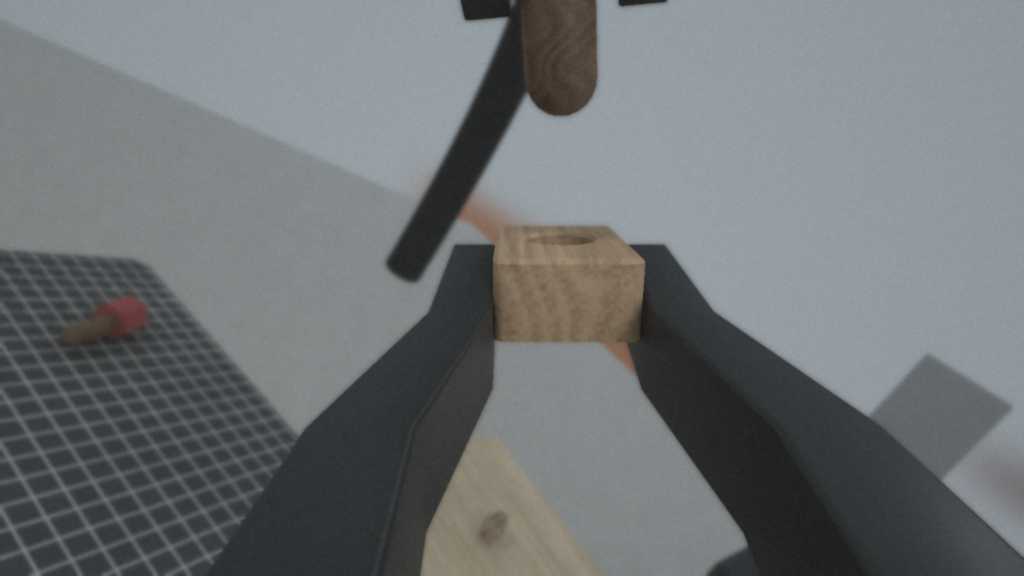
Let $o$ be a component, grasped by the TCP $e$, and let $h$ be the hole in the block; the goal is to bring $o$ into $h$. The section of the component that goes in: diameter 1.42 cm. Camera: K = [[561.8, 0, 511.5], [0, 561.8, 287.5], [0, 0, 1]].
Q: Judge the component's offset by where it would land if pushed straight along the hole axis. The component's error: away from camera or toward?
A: Toward the camera.
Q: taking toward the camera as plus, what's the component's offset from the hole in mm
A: +3.1 mm
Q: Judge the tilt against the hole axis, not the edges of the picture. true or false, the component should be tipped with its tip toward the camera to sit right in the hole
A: true
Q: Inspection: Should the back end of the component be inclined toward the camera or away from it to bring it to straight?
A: The back end should be inclined 4° away from the camera.
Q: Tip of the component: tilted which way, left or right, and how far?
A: 4° to the right
